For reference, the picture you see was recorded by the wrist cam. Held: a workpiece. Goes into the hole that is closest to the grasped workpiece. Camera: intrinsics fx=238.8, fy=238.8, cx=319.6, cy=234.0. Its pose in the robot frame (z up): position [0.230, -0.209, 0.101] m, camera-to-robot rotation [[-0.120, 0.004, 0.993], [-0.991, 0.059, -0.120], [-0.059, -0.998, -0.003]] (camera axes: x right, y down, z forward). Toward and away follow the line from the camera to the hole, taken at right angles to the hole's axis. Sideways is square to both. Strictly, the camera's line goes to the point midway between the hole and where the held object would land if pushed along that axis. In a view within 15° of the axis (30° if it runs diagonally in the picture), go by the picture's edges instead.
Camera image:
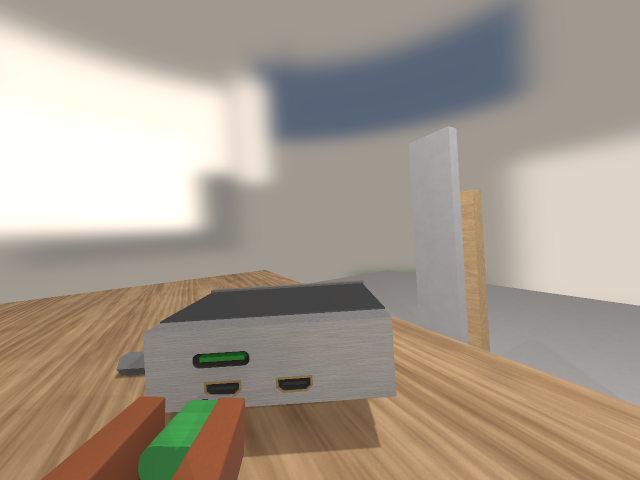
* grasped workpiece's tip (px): (216, 399)
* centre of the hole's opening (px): (222, 389)
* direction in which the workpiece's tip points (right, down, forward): [-0.02, 0.11, 0.99]
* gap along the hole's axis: 8.0 mm
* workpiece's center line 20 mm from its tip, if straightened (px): (191, 441)
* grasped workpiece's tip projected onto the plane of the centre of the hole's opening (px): (224, 387)
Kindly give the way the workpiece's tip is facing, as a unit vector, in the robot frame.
[0.99, -0.09, -0.11]
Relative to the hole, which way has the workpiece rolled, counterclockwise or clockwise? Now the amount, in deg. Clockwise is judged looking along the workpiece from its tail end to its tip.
clockwise, 4.7°
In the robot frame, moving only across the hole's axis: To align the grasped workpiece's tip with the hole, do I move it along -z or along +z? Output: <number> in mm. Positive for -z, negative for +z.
0.6
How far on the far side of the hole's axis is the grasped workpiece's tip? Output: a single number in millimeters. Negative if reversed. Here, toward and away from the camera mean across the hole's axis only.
-0.8
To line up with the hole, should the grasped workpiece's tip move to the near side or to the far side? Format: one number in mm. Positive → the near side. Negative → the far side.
-0.8
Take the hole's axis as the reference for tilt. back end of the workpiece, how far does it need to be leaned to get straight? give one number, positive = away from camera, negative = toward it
+5.8°
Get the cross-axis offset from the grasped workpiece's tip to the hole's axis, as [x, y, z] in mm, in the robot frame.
[0.1, 0.6, -0.6]
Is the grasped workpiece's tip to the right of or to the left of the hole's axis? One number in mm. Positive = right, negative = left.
0.1
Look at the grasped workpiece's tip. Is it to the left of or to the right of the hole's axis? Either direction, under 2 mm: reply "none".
none
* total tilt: 6.6°
